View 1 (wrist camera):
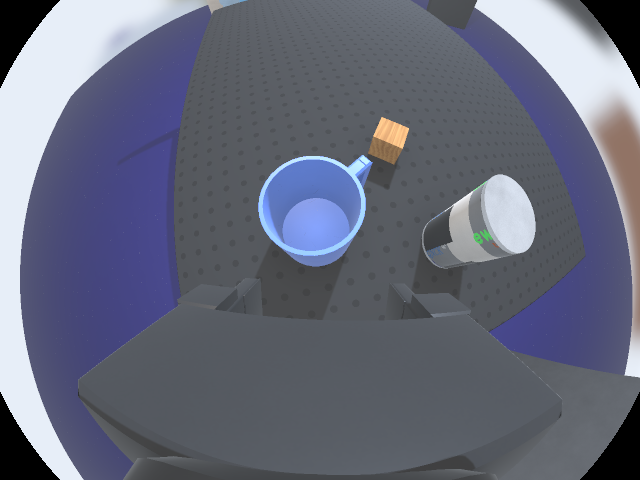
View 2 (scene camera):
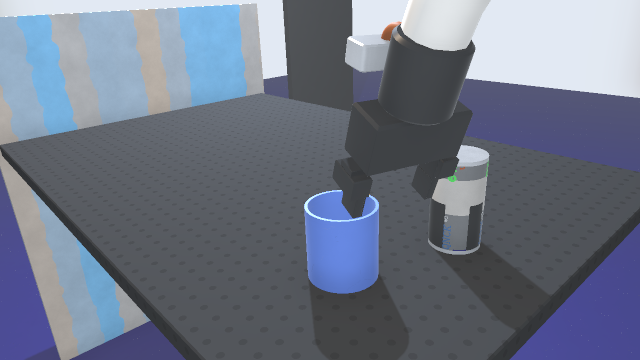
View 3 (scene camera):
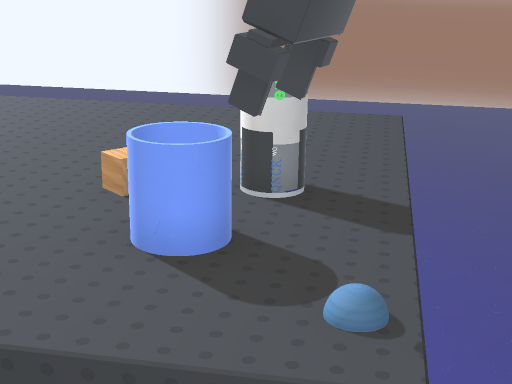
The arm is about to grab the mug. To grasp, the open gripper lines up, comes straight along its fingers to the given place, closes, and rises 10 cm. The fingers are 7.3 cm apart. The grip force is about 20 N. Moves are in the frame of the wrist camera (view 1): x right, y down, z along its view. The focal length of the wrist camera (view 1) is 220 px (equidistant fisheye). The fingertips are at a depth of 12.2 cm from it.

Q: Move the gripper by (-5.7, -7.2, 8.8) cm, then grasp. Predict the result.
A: It's held firmly, and lifts cleanly.
